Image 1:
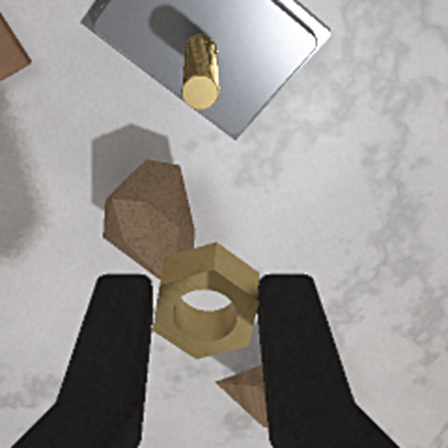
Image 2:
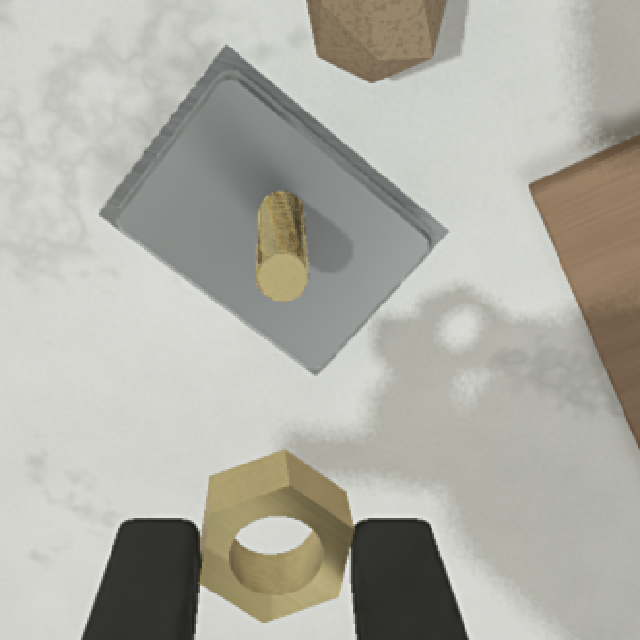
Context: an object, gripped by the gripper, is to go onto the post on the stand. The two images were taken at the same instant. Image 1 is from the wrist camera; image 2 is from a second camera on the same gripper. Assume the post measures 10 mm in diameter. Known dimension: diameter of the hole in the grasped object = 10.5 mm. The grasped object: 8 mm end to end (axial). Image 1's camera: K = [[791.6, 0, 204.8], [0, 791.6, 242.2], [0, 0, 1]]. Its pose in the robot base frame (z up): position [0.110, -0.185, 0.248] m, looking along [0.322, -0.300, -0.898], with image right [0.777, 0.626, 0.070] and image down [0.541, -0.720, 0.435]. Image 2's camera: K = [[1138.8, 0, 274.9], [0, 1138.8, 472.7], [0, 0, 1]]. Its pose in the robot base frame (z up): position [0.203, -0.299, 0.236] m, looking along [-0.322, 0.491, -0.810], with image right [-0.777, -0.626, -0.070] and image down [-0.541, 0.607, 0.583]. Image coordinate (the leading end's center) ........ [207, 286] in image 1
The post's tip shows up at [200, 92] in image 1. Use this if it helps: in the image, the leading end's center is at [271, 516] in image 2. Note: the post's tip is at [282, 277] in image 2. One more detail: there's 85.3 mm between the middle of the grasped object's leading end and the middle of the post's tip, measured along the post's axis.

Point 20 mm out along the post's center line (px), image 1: [199, 122]
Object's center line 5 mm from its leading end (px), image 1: [206, 303]
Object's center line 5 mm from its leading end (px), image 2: [274, 539]
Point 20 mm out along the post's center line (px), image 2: [283, 320]
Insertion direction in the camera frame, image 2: [0.00, -0.51, 0.86]
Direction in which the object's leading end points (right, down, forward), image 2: [-0.06, -0.49, 0.87]
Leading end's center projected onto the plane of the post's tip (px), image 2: [273, 260]
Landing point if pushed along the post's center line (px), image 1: [206, 104]
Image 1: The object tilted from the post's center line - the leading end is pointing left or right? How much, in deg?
Right, 3°
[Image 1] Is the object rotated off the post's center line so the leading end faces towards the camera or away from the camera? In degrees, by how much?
Towards, 1°
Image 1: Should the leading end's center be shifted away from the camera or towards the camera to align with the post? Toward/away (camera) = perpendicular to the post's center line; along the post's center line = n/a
Towards
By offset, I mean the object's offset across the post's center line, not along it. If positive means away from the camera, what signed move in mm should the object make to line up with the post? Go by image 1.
-3 mm
